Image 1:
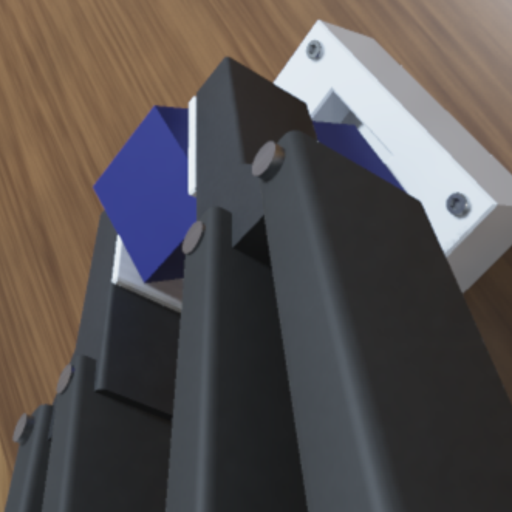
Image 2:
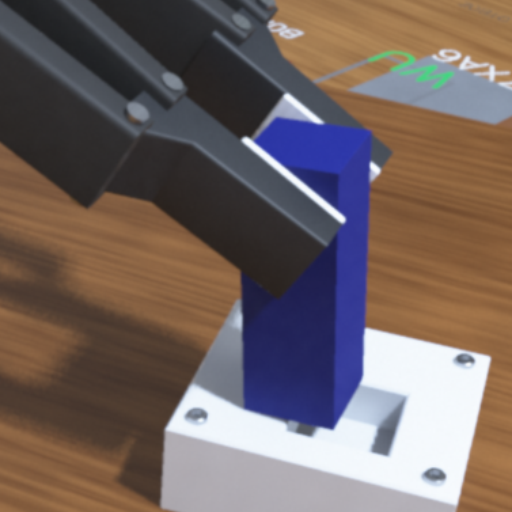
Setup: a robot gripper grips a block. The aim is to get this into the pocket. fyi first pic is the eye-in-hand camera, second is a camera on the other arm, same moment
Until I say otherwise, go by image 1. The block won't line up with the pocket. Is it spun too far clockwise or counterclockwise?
It's spun 5.9° too far clockwise.
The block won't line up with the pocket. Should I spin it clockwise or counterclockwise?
Spin it 5.9° counterclockwise.
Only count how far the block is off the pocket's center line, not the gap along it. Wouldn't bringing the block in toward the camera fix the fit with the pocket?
No
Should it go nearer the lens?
No
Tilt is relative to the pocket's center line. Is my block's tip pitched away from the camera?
Yes.
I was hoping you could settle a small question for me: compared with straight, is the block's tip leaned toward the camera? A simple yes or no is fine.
No
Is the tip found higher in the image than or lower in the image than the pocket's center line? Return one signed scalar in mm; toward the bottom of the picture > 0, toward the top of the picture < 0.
6.7
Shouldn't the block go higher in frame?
Yes
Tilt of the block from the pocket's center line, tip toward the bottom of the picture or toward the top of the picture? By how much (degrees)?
3.7° up
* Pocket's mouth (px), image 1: [330, 158]
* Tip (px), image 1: [350, 190]
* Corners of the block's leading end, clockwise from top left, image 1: [354, 124], [411, 197], [346, 256], [296, 185]
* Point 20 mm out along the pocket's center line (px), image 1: [274, 150]
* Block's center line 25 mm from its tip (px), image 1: [284, 192]
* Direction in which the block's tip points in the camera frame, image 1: [0.68, 0.02, 0.73]
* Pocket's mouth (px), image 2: [347, 410]
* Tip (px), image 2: [304, 393]
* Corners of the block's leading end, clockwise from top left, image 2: [277, 359], [363, 378], [333, 431], [243, 410]
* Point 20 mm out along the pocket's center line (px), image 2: [358, 339]
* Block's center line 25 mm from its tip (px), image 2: [305, 301]
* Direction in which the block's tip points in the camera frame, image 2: [0.04, 0.86, 0.50]
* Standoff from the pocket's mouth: 1.3 mm
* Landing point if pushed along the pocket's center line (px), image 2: [303, 398]
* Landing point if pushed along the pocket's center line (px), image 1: [354, 191]
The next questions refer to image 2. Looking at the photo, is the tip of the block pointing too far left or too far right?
It's pointing too far right.
